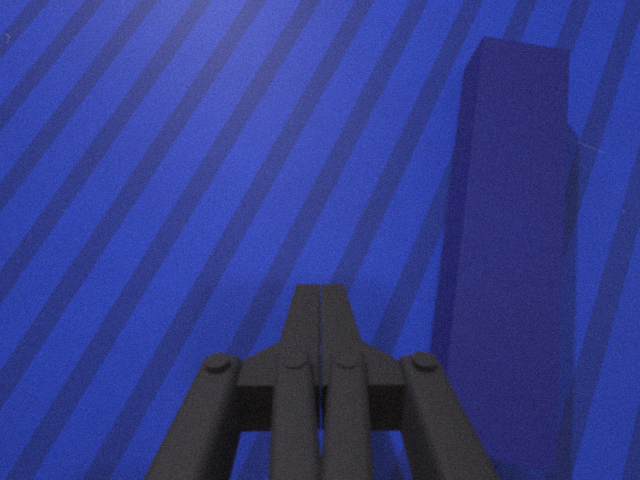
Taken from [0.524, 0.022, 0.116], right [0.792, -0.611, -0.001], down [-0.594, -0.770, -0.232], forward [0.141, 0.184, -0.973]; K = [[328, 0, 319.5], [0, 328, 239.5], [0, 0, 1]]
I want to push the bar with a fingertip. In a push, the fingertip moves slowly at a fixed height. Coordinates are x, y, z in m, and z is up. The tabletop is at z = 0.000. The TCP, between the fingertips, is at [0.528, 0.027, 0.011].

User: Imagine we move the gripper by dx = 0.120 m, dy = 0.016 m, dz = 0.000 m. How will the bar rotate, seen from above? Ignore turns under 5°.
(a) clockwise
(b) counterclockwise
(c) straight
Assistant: a

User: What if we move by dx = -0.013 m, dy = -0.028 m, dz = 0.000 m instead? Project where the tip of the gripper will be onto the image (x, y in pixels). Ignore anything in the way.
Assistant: [343, 405]
